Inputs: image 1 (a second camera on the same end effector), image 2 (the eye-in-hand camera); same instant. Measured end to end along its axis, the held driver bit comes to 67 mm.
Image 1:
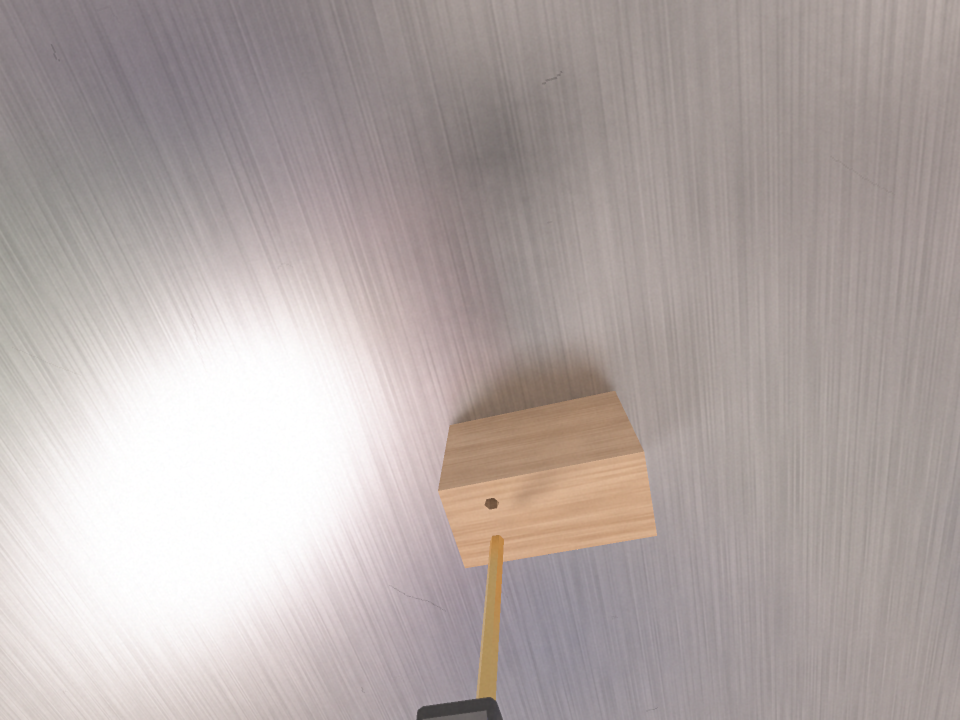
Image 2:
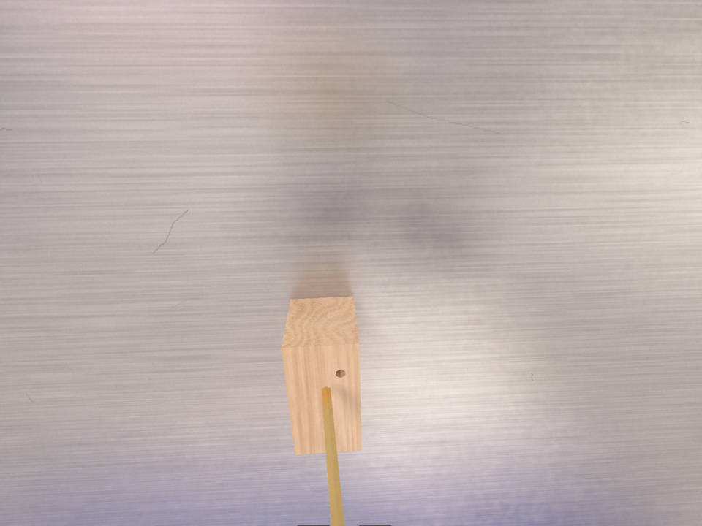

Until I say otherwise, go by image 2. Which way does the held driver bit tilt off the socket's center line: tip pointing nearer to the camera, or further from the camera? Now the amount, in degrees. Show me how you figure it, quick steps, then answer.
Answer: If it were straight, the held driver bit would be seen about 43° from end-on
It's seen about 42° from end-on
Its tail end leans 43 - 42 = 1° nearer to the camera, so its tip points further from the camera
Answer: 1° further
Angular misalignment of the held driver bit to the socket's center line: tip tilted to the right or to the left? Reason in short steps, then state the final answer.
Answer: Tip at [325, 390]
30 mm back along its center line: [333, 472]
If it were straight, that would be at [324, 475]
The difference has a component of 8.2 px to the right
At about 3.93 px/mm, that's 8.2 / 3.93 = 2.1 mm
Its tail end leans asin(2.1 / 30) = 4° that way, so its tip points to the left
Answer: Left
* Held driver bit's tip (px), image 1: [497, 539]
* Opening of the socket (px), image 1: [491, 503]
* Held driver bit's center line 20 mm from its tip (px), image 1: [492, 604]
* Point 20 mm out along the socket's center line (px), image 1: [490, 564]
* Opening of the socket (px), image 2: [340, 373]
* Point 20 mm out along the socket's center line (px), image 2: [342, 419]
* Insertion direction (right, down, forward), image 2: [-0.05, -0.41, 0.91]
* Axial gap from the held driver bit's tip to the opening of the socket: 7.3 mm
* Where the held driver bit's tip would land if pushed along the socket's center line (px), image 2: [326, 374]
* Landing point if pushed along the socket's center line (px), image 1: [497, 519]
